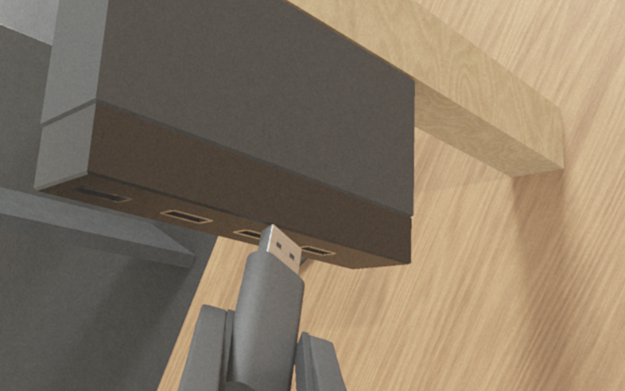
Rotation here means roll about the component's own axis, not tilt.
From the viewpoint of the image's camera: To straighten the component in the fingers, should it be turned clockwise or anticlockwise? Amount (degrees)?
anticlockwise, 30 degrees
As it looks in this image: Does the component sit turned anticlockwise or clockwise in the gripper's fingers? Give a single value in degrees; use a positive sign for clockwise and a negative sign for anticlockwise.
30
